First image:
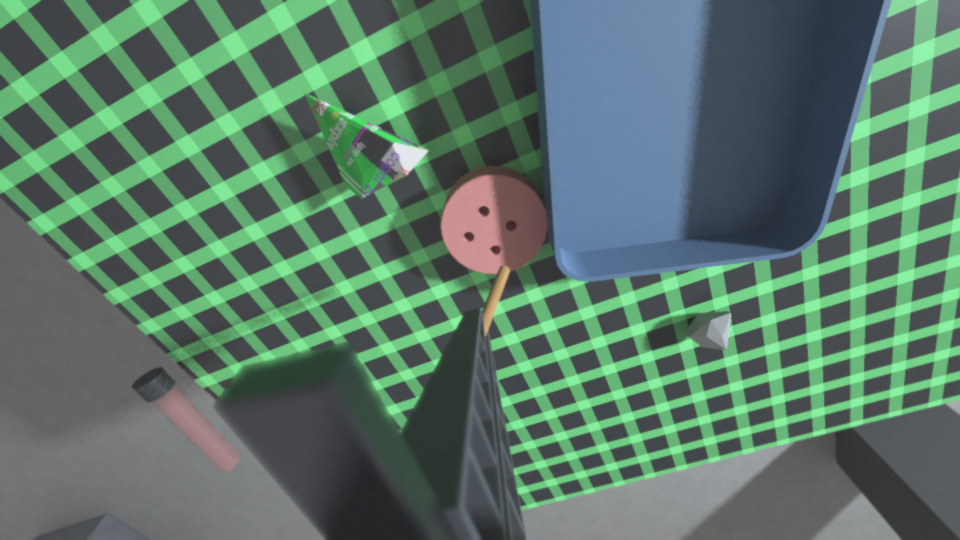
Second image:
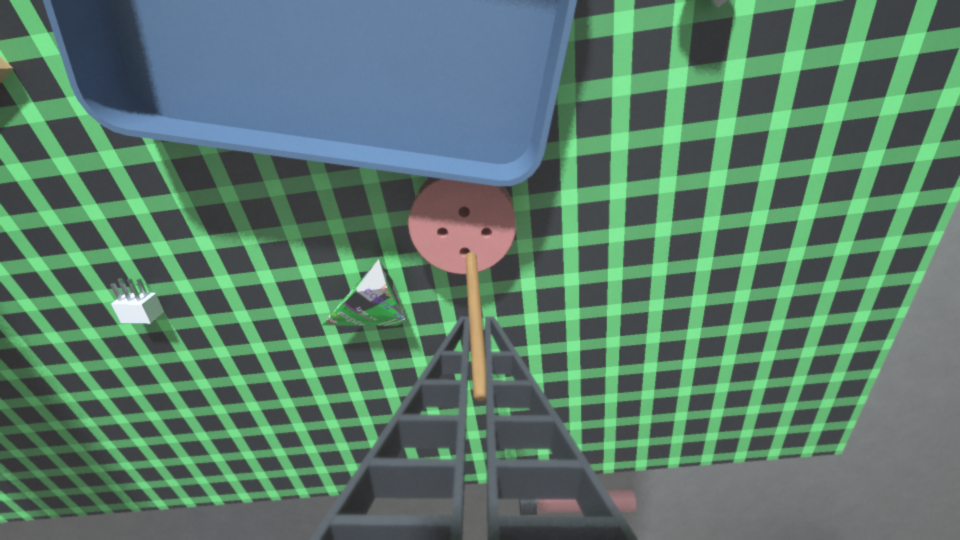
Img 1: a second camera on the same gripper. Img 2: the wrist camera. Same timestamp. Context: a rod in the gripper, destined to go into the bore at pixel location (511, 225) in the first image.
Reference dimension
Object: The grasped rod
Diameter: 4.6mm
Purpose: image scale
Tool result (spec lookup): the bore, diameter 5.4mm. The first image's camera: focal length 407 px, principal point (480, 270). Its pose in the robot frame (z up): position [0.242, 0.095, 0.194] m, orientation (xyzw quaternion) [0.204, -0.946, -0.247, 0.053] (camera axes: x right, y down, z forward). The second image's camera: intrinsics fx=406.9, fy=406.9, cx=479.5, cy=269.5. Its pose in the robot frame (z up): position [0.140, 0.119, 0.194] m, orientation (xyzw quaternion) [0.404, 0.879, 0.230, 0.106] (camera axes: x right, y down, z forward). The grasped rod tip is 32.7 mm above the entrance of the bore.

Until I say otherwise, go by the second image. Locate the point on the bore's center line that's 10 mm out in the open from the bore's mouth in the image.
(463, 220)
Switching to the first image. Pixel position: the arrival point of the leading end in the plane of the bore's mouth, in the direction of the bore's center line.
(501, 235)
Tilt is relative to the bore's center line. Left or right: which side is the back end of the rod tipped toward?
Left
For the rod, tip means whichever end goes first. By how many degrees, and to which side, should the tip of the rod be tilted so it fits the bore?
17° to the left
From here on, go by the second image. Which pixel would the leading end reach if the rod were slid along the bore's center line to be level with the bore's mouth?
(472, 223)
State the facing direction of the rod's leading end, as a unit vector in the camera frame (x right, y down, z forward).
[-0.07, -0.73, 0.68]
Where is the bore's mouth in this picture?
(464, 212)
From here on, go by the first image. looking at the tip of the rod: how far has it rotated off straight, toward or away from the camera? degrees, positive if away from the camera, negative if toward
-6°
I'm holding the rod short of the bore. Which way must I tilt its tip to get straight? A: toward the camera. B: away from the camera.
B
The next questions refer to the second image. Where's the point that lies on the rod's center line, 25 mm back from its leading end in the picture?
(474, 304)
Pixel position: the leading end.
(471, 255)
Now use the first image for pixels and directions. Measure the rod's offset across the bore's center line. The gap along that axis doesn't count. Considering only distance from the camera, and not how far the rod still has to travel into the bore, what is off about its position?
It is too far from the camera
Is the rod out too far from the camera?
Yes
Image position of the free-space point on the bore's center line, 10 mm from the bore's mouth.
(512, 234)
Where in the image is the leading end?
(504, 269)
